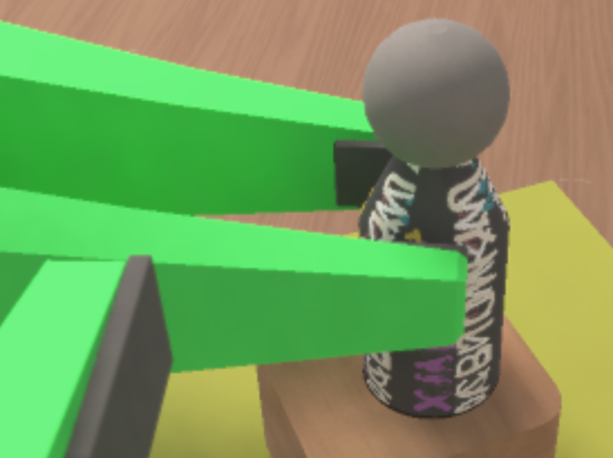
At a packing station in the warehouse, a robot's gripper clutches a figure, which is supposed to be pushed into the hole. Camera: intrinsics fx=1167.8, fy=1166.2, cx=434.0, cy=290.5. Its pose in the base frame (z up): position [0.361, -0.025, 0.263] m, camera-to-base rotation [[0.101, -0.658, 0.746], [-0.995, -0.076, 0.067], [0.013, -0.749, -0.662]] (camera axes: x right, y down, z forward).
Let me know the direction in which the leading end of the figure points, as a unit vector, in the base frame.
[0.00, 0.00, -1.00]
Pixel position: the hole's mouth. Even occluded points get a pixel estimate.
(431,368)
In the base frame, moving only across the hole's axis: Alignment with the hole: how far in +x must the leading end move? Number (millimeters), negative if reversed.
0.0
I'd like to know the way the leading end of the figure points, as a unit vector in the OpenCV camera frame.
[-0.01, 0.75, 0.66]
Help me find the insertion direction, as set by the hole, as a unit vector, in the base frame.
[0.00, 0.00, -1.00]
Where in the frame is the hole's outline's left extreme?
(363,367)
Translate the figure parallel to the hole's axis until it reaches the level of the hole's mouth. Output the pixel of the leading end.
(431,368)
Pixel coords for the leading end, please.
(431,367)
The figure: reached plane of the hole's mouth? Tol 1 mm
yes
